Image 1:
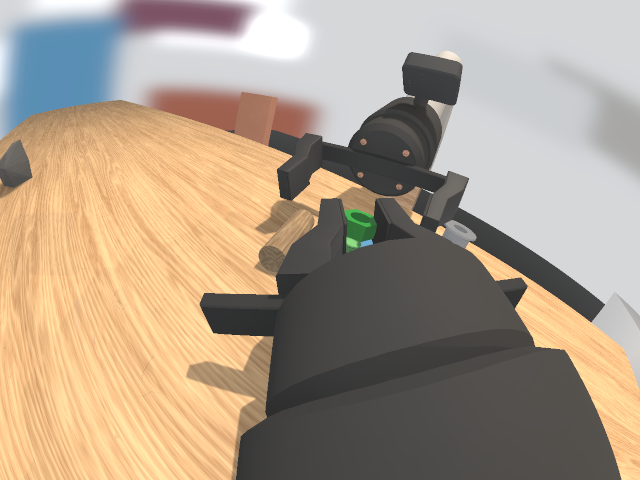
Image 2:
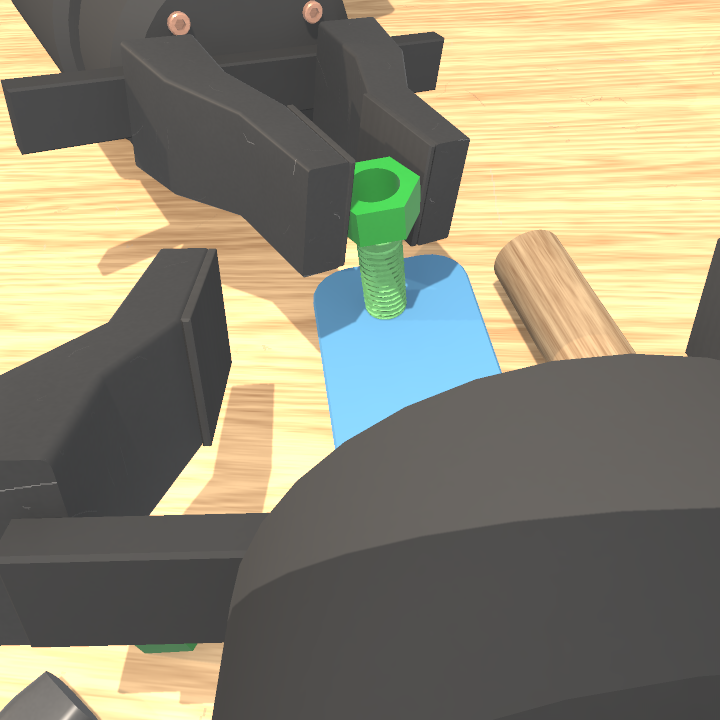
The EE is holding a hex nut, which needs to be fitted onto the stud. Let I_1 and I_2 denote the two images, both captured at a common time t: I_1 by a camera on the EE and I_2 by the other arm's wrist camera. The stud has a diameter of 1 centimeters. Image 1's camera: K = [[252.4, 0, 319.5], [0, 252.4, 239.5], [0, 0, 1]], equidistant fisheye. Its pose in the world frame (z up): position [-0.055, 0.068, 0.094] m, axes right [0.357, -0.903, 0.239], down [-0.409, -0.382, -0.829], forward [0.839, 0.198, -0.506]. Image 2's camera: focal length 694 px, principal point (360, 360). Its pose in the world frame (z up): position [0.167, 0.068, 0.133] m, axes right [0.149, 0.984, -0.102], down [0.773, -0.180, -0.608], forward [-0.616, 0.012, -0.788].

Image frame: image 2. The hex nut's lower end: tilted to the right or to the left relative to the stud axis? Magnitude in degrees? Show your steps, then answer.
Lower end at (376, 218)
10 mm back along its center line: (372, 178)
If it were straight, that would be at (372, 178)
The difference has a component of 0.1 px to the right
At about 5.16 px/mm, that's 0.1 / 5.16 = 0.0 mm
Its tail end leans asin(0.0 / 10) = 0° that way
Final answer: 0°
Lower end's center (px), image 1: (355, 232)
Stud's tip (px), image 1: (352, 241)
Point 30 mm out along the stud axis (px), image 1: (371, 187)
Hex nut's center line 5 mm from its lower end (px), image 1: (358, 223)
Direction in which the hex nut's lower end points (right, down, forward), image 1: [-0.24, 0.83, 0.51]
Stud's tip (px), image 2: (378, 237)
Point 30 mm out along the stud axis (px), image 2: (365, 111)
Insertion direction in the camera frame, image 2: [0.10, 0.61, 0.79]
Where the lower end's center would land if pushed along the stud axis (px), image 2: (379, 238)
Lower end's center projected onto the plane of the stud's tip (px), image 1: (352, 241)
